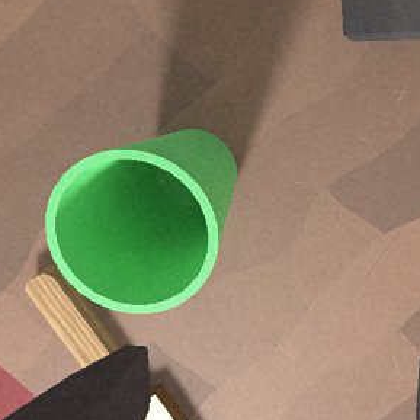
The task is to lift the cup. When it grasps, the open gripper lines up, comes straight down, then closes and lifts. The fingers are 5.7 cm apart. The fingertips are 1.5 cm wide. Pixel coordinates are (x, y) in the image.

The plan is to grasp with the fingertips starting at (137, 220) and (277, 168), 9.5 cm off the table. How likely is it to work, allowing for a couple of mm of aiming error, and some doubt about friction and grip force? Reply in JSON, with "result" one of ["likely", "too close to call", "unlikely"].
{"result": "likely"}
